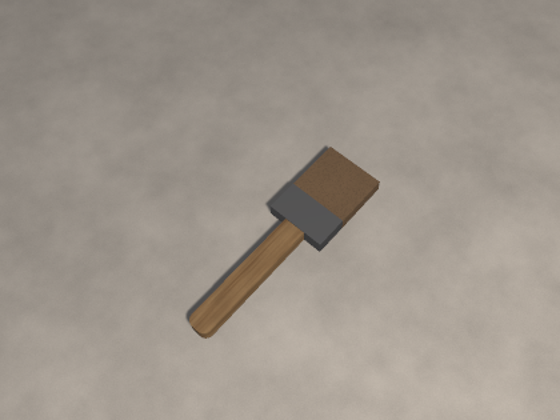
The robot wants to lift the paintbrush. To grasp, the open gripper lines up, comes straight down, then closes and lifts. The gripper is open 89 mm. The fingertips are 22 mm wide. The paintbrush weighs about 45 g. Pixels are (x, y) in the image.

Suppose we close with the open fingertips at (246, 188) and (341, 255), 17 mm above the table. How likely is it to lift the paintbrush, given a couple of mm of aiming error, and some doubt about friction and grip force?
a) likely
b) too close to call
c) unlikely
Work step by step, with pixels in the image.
Way in: clear.
Between the pads: nothing. They close 4 mm short of it.
Answer: c
